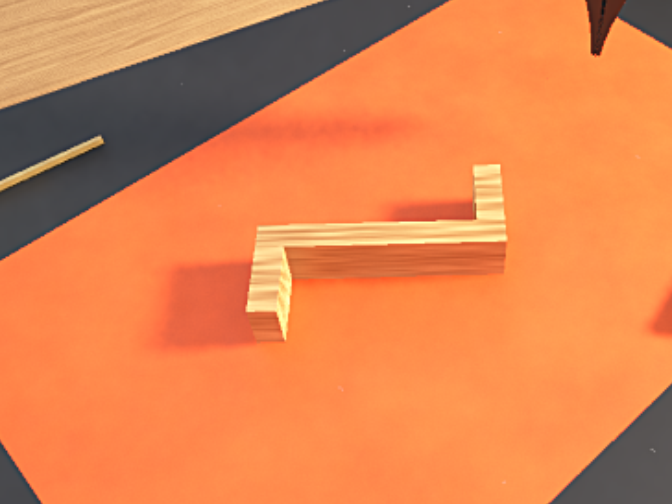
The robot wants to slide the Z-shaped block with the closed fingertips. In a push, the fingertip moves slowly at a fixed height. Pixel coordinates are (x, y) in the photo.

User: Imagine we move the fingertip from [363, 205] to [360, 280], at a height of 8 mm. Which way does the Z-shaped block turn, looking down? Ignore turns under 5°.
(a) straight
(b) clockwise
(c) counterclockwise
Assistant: c

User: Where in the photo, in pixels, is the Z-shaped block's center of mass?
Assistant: [383, 250]

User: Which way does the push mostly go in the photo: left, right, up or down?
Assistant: down
